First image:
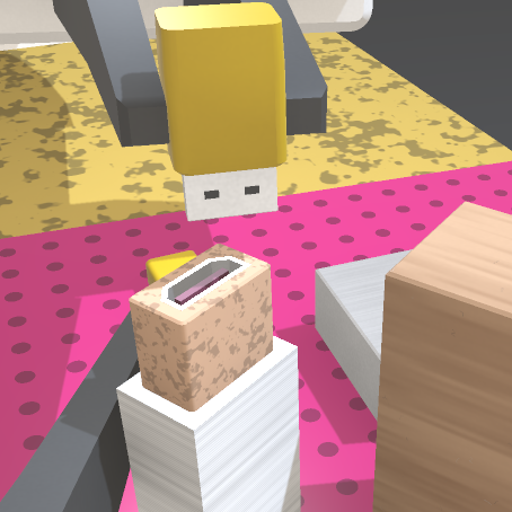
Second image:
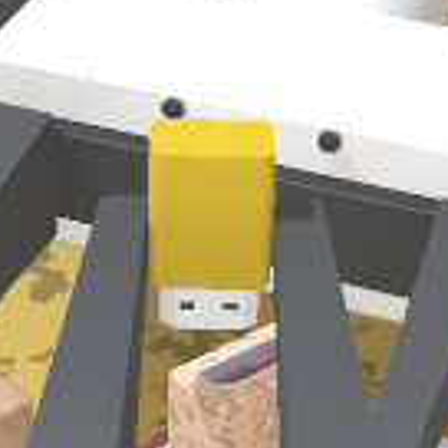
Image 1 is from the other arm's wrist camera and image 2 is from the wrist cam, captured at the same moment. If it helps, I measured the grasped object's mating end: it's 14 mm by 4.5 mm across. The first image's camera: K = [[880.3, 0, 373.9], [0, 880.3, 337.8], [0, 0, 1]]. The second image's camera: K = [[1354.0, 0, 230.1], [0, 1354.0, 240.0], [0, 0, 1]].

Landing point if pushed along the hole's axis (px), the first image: x=234, y=264
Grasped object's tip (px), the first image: x=231, y=210
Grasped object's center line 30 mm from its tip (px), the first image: x=217, y=15

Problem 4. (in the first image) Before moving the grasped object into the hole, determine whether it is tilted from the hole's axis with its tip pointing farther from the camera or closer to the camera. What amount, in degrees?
0°
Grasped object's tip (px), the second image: x=208, y=320
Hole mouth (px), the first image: x=201, y=279
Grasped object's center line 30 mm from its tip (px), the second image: x=212, y=137
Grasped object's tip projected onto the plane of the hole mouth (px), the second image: x=207, y=376
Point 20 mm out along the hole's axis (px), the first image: x=190, y=165
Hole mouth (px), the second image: x=246, y=363
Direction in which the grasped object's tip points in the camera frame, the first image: [-0.04, 0.80, 0.60]

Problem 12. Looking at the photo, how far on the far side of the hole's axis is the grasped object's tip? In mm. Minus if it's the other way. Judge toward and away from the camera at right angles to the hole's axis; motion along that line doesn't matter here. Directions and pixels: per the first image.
4

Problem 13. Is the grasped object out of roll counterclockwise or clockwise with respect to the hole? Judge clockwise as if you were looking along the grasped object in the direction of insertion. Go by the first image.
Clockwise

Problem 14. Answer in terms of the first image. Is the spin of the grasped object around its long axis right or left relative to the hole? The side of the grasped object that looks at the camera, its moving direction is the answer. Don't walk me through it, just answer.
Left
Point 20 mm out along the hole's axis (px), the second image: x=251, y=252
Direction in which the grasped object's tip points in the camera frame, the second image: [-0.03, 0.84, 0.55]
